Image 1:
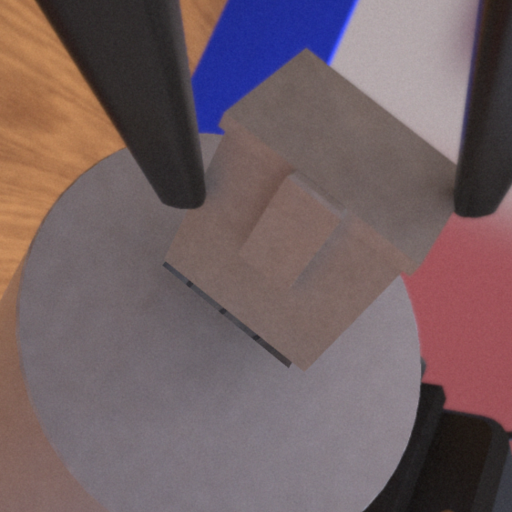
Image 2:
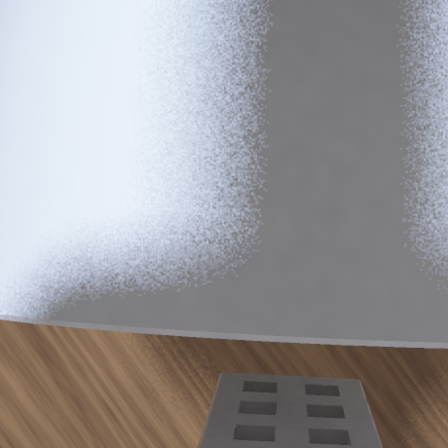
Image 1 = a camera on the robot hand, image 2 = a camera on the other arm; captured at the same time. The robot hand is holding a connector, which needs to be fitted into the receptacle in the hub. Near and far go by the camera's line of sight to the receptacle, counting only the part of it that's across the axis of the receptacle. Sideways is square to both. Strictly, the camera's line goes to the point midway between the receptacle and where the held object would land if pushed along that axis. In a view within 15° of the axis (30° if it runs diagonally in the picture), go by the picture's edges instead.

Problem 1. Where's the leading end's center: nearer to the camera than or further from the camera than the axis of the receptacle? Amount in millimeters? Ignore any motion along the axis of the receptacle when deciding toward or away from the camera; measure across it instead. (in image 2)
nearer, 0.4 mm

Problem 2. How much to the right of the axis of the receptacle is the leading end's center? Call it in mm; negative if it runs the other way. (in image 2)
4.3

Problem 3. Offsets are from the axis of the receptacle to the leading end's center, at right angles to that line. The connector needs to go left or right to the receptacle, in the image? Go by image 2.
Left

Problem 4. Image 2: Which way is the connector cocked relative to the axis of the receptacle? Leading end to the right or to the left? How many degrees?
0°

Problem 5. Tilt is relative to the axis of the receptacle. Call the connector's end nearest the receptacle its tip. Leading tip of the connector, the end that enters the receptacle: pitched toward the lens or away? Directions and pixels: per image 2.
Toward the lens

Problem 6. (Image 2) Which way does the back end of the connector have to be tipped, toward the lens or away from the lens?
Toward the lens

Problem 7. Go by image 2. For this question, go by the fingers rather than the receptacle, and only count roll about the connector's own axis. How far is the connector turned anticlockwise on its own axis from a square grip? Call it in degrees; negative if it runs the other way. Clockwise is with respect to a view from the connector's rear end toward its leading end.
-27

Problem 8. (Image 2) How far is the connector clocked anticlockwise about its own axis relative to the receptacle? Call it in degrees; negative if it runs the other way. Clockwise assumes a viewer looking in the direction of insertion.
-5

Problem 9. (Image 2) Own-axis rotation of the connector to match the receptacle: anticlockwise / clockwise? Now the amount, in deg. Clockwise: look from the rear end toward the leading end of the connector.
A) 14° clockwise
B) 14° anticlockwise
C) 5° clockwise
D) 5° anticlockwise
D

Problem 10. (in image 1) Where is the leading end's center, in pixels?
(266, 277)

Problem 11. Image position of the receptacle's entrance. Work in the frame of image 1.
(254, 278)

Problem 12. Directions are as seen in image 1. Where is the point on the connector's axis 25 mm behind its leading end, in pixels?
(352, 155)

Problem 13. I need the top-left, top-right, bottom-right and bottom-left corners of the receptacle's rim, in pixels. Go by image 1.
(222, 195), (334, 289), (288, 368), (162, 265)

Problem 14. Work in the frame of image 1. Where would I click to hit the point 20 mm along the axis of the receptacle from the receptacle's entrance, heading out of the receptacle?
(330, 214)

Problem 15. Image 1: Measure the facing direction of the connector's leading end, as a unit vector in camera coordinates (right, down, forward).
[-0.43, 0.58, 0.69]

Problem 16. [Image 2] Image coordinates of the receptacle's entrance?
(250, 311)

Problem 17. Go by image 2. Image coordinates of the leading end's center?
(291, 409)

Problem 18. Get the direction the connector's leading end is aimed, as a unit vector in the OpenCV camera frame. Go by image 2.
[0.07, -0.99, 0.09]

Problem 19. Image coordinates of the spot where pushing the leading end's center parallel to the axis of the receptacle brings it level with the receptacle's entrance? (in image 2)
(297, 314)

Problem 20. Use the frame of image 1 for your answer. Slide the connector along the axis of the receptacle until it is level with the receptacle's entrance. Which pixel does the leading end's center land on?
(238, 300)

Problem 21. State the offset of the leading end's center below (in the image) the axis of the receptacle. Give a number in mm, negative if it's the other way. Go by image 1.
0.9
